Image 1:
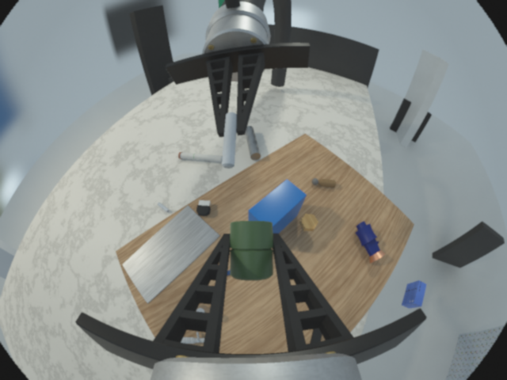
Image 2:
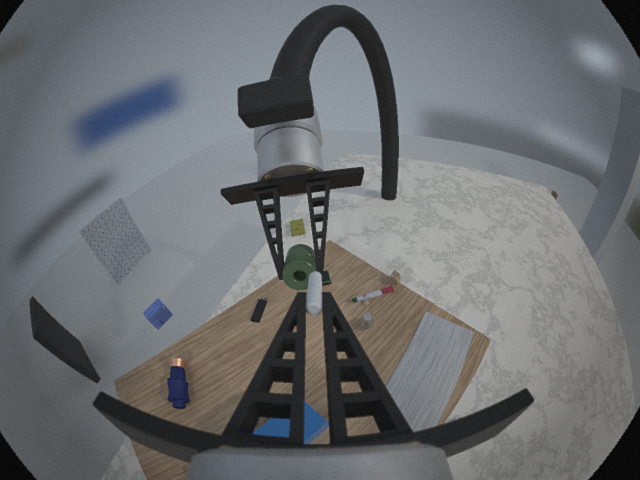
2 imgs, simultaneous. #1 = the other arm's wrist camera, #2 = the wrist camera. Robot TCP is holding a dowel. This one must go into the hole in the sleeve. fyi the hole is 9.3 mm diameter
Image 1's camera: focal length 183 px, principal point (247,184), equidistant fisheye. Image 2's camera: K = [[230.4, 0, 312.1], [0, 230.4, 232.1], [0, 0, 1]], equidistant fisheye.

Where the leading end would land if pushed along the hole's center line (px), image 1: (226,219)
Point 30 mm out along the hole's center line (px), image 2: (297,302)
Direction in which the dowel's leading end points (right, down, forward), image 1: [-0.03, 0.98, -0.21]
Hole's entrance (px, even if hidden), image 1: (251,223)
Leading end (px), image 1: (228,167)
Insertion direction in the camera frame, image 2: [-0.01, -0.34, 0.94]
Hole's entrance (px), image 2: (299,276)

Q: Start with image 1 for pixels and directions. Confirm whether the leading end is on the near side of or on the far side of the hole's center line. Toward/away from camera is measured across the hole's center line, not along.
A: Near side

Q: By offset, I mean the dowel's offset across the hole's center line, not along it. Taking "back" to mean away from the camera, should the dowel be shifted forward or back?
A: back

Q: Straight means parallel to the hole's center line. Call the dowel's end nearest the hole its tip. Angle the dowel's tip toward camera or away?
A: toward
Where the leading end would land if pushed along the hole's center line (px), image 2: (314,254)
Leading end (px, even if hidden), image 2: (315,276)
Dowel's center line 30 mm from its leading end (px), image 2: (314,304)
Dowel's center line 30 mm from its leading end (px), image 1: (231,120)
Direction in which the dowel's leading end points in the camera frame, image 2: [0.03, -0.25, 0.97]
